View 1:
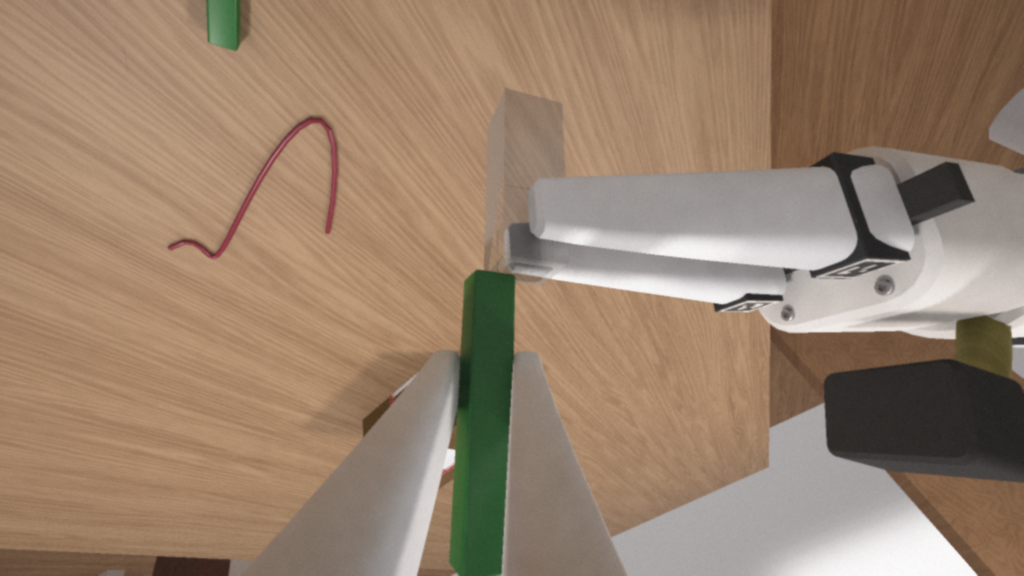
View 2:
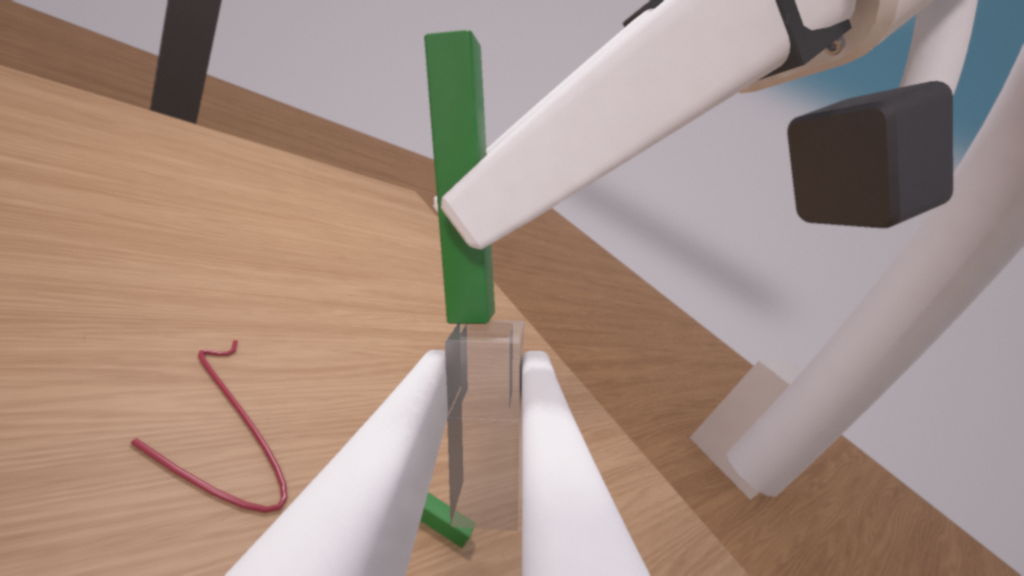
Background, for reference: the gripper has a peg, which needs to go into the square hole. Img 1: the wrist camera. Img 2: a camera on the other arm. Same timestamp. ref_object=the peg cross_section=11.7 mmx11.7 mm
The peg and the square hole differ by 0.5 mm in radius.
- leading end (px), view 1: [489, 277]
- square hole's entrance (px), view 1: [524, 273]
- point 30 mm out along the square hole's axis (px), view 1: [525, 384]
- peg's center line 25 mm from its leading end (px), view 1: [486, 367]
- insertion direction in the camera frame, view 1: [0.00, -0.95, 0.32]
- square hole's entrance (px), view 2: [487, 329]
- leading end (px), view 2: [471, 318]
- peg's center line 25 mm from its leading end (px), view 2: [465, 228]
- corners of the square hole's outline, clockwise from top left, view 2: [467, 321], [513, 323], [509, 338], [458, 336]
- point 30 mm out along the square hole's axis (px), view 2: [486, 213]
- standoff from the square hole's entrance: 0.4 mm
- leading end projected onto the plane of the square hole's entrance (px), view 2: [471, 319]
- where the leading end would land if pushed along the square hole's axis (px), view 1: [489, 276]

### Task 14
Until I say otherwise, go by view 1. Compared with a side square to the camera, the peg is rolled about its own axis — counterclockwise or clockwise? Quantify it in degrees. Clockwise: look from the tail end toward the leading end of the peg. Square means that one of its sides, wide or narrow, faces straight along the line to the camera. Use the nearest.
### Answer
19 degrees clockwise

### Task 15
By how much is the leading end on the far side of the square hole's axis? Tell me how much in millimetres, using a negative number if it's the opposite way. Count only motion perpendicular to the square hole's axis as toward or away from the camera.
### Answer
2.6

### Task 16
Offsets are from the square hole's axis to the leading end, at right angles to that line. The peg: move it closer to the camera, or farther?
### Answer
Closer

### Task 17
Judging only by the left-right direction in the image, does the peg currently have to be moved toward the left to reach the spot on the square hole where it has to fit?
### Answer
No

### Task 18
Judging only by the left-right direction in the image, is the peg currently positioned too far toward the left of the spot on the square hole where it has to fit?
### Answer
Yes

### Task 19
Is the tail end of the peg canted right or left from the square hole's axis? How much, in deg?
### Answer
1 degree left

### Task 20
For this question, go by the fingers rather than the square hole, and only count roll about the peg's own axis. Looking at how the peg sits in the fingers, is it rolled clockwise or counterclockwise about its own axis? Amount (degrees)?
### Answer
24 degrees clockwise

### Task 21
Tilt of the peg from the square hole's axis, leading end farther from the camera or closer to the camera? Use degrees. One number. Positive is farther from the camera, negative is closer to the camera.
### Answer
-3

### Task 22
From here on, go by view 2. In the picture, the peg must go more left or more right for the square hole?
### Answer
More right

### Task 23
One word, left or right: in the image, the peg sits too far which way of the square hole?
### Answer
left

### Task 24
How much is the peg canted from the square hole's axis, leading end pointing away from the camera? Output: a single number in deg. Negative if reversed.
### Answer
-1
